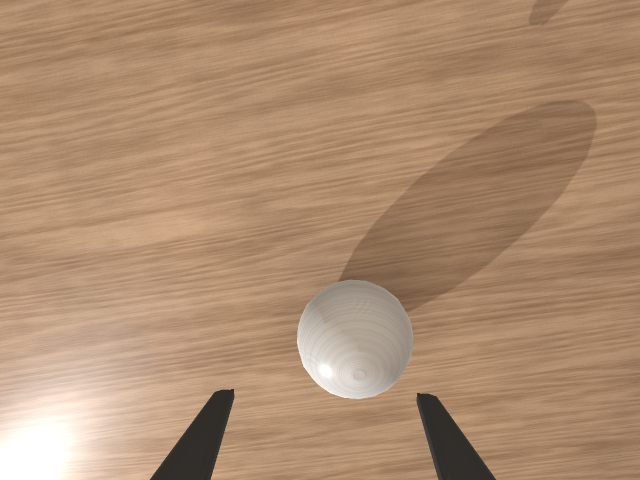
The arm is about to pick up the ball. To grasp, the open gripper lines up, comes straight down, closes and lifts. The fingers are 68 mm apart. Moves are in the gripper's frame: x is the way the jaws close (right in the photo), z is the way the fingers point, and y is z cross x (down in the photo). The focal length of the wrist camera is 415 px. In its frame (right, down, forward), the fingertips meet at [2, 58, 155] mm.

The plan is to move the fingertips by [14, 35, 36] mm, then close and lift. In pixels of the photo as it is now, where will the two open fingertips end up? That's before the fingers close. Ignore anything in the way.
[283, 400] and [424, 402]

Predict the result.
The fingers miss it, and close on air.
